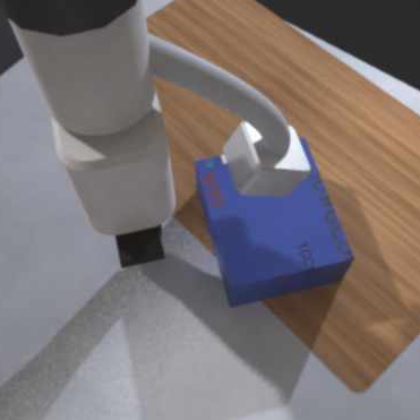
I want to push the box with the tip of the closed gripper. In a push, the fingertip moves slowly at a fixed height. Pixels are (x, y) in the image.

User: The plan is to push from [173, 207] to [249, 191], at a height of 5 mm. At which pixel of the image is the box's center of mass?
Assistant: [268, 220]

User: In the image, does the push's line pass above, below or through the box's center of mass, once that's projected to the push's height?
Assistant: Above it

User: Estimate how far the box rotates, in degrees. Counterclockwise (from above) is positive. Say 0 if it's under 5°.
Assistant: -31
